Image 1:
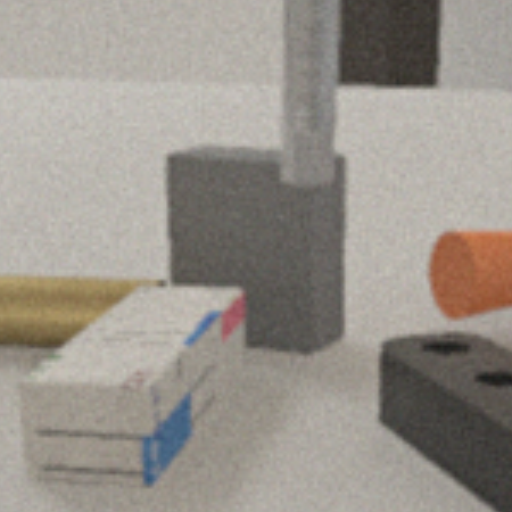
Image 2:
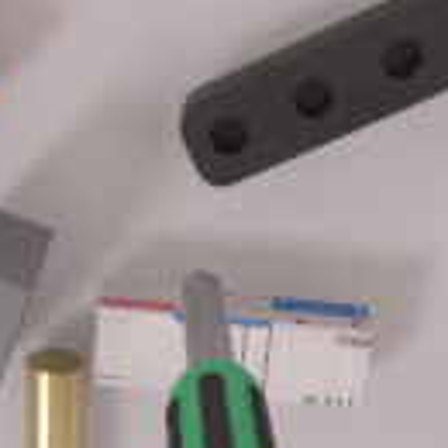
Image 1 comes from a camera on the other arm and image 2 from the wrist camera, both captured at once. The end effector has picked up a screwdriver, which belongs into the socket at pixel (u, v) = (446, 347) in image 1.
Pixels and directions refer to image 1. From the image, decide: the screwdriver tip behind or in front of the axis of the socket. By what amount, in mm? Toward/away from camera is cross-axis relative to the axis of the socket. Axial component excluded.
7 mm behind
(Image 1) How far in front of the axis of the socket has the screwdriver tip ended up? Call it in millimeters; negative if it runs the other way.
-7
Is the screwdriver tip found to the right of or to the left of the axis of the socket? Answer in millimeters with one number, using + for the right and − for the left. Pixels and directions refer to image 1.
-27
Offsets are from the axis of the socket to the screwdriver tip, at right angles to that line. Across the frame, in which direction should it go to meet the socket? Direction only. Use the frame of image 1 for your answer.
right
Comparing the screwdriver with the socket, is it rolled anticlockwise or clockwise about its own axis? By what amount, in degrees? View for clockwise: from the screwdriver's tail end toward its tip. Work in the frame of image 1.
22° clockwise
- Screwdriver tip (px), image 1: [307, 182]
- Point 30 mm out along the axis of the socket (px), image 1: [454, 182]
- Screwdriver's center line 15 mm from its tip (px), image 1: [309, 97]
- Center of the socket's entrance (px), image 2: [229, 136]
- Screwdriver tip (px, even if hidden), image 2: [201, 287]
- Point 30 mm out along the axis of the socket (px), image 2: [229, 173]
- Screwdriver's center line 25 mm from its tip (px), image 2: [206, 329]
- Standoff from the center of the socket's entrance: 29 mm
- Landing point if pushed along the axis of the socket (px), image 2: [203, 244]
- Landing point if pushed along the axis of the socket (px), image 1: [306, 336]
